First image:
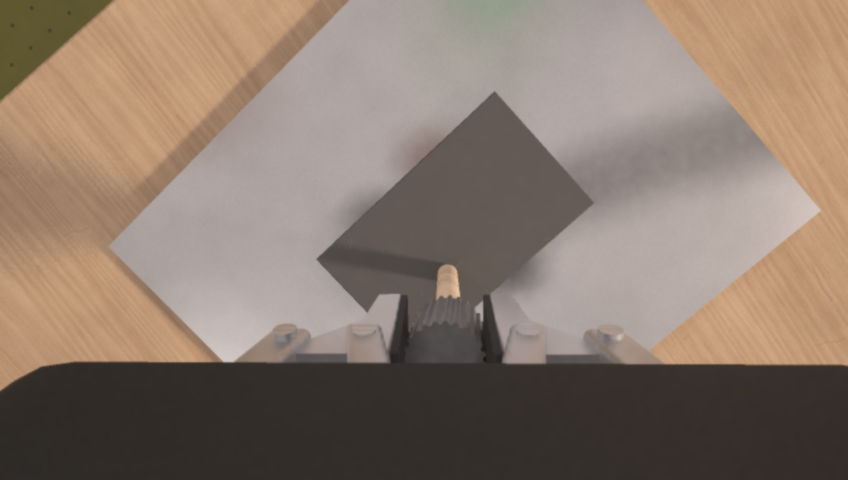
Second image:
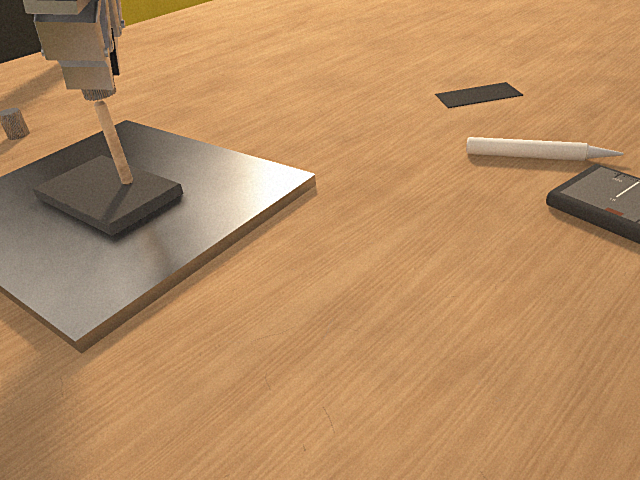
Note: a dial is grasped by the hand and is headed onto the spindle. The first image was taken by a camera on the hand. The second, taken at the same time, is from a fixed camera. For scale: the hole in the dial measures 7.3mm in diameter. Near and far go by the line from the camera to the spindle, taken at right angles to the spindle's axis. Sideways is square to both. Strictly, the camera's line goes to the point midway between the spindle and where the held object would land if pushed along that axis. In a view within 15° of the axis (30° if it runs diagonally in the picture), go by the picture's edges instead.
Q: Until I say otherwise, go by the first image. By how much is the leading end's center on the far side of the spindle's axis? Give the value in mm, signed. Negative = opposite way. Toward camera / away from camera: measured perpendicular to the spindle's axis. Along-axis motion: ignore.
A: 2.3
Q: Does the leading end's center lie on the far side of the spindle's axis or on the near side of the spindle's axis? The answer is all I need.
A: Far side
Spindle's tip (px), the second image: (99, 101)
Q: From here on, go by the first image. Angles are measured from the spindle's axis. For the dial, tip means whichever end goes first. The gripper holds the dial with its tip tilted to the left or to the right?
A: The tip is tilted to the right.
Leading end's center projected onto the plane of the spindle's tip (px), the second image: (103, 101)
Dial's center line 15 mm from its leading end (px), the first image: (445, 350)
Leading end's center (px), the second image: (100, 94)
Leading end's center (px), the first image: (448, 329)
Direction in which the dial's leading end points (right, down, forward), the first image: [0.10, -0.14, 0.99]
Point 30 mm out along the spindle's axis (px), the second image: (80, 48)
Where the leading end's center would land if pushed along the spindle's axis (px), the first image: (448, 324)
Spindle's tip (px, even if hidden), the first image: (448, 316)
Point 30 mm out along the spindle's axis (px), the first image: (449, 358)
